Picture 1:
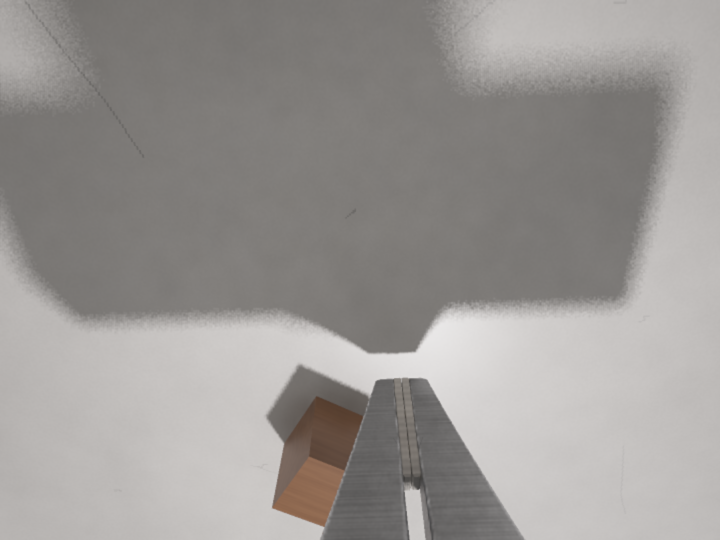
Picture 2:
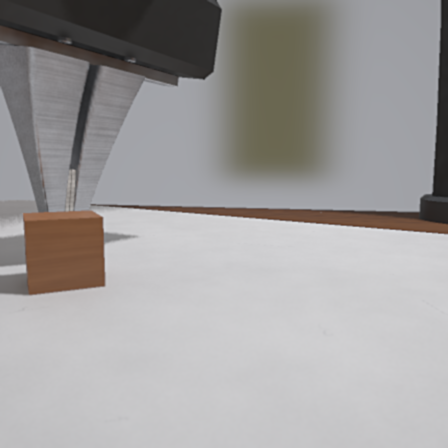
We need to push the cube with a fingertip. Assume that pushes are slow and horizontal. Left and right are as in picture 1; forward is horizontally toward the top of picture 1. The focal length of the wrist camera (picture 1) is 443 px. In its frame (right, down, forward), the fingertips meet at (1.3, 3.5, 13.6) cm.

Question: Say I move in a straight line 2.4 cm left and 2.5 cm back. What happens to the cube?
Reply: It slides, and turns counterclockwise by about 30° (seen from above).

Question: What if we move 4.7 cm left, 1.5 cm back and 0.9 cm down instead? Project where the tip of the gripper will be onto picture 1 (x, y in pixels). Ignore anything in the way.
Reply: (257, 401)

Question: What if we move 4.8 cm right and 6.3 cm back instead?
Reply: (525, 520)
